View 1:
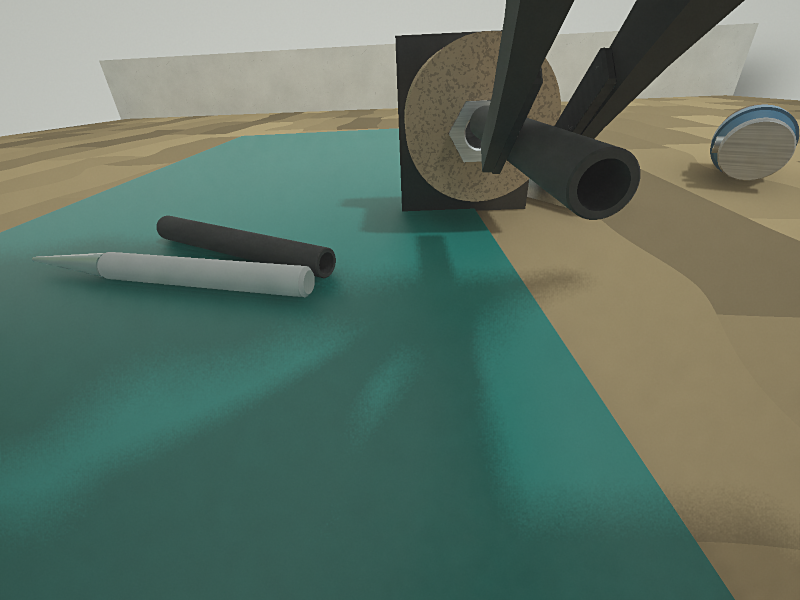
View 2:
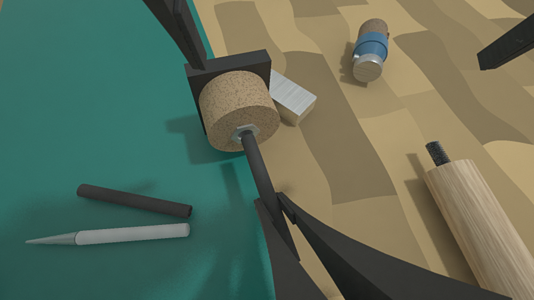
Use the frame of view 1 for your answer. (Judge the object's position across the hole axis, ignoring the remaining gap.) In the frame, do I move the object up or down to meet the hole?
down
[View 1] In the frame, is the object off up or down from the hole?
up
